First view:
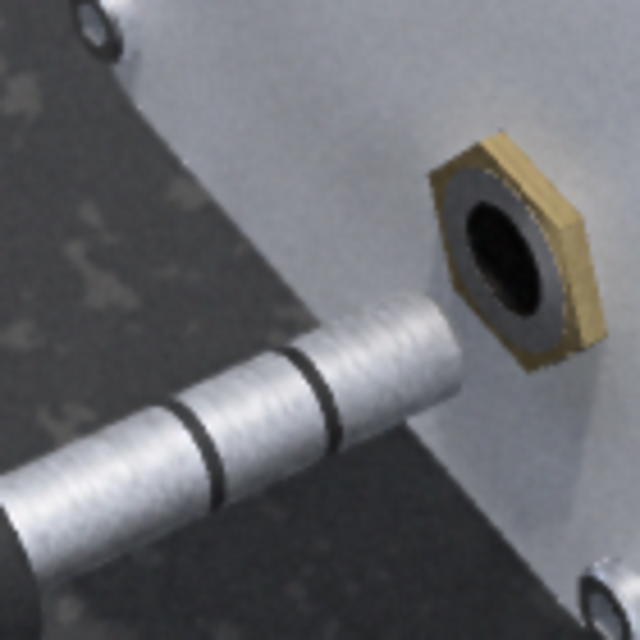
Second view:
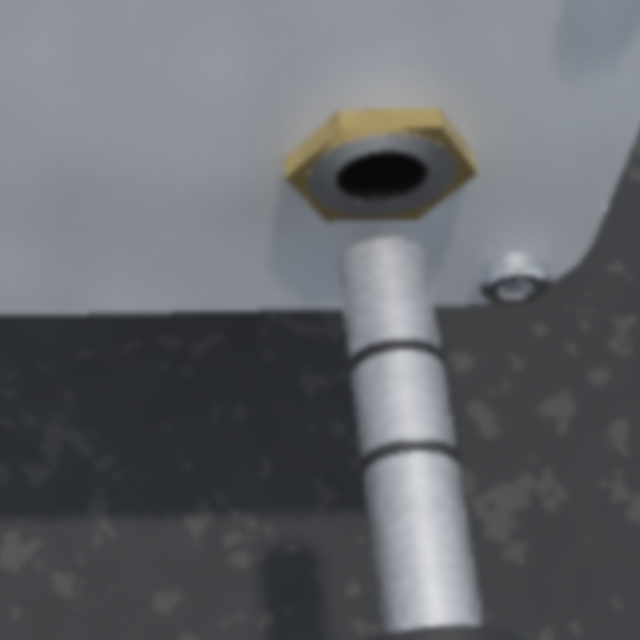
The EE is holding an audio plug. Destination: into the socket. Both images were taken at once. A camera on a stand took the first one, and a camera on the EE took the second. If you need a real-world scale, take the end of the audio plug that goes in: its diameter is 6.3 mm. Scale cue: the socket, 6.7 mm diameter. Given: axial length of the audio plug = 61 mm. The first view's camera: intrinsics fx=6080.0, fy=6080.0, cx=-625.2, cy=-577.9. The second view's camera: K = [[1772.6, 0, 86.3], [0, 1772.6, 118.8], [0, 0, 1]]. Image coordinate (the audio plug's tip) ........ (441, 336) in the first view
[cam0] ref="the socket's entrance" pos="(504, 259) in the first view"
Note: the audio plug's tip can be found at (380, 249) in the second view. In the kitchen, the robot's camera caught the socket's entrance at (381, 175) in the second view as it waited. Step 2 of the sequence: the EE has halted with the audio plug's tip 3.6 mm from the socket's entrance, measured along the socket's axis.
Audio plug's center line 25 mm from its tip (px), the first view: (59, 516)
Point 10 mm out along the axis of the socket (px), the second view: (397, 296)
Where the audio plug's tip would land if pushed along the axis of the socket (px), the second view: (375, 208)
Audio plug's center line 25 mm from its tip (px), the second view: (426, 580)
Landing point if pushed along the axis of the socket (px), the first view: (495, 312)
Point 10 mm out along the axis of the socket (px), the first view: (353, 328)
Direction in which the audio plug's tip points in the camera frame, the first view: [0.87, -0.32, 0.37]
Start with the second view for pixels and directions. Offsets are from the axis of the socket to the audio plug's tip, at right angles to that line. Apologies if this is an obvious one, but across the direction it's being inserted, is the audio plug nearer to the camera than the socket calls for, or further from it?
further
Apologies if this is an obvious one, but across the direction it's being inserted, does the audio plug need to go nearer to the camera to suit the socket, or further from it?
nearer
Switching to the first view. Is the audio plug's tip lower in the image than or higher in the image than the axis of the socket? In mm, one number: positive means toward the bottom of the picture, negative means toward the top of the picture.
2.4
